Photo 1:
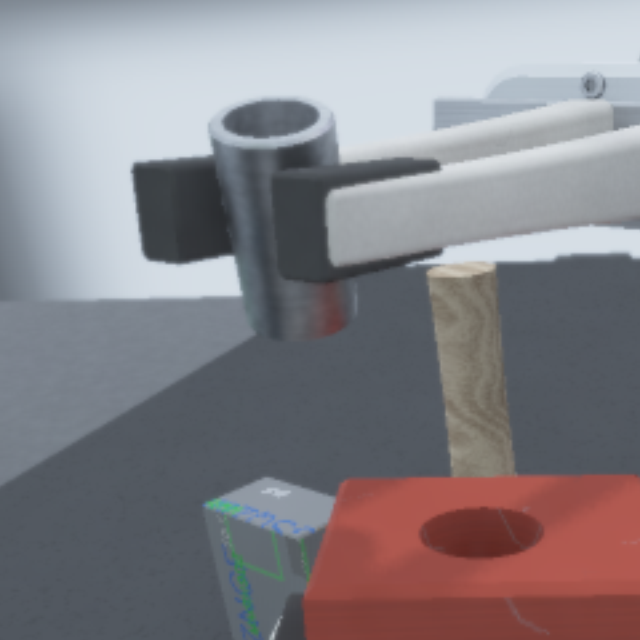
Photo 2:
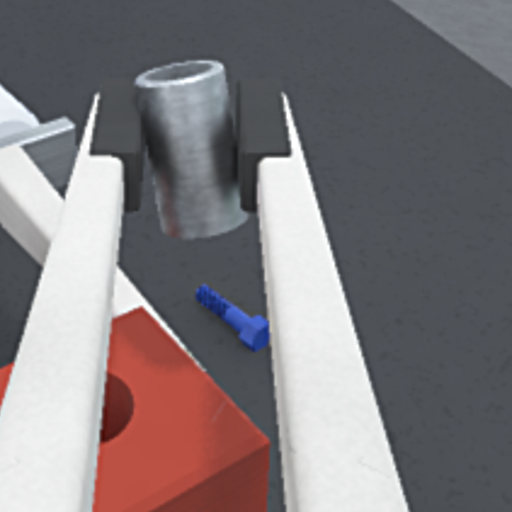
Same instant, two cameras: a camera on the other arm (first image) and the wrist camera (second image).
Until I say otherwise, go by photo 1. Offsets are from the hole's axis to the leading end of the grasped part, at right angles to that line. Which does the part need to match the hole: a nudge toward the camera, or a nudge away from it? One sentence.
It needs a nudge toward the camera.
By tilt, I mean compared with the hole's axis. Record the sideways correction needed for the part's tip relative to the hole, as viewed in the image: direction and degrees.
Left, 2°
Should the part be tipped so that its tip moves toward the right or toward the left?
Its tip should move toward the left.
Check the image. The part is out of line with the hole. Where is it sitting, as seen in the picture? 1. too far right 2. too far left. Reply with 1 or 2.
2
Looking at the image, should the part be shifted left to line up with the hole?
No
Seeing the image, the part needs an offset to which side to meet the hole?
The right
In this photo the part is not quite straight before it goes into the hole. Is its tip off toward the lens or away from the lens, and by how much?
Away from the lens, 19°
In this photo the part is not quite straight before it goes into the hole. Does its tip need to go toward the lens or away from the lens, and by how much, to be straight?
Toward the lens, 19°
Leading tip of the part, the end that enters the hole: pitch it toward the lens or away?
Toward the lens
